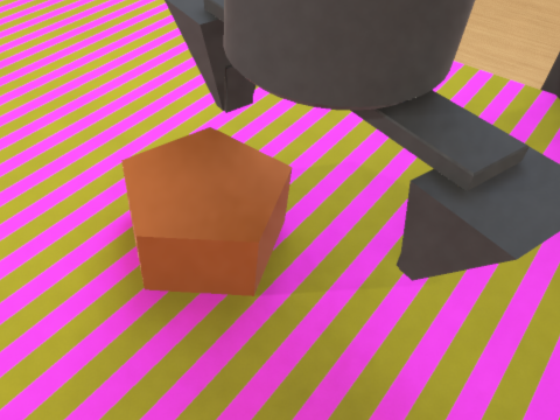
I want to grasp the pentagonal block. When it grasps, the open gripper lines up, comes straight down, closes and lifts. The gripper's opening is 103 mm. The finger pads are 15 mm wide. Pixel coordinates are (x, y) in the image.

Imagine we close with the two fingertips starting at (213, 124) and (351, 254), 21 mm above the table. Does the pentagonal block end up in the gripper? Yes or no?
No
